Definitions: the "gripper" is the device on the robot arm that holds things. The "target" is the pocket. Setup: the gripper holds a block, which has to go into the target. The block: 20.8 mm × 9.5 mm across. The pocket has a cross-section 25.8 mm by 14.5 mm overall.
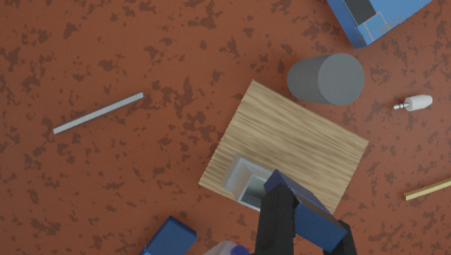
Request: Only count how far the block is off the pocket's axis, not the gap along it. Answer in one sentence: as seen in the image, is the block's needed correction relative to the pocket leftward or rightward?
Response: Its needed correction is leftward.
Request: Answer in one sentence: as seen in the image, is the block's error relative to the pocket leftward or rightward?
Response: Its error is rightward.
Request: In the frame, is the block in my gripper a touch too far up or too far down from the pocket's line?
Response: up
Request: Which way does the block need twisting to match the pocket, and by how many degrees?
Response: Counterclockwise, 9°
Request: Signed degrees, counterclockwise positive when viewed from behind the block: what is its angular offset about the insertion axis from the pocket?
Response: -9
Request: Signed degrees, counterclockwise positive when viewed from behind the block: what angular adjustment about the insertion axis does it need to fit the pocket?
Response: +9
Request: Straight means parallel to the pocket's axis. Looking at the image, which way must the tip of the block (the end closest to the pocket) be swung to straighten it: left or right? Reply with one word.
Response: left
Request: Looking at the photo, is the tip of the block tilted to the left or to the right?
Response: To the right.
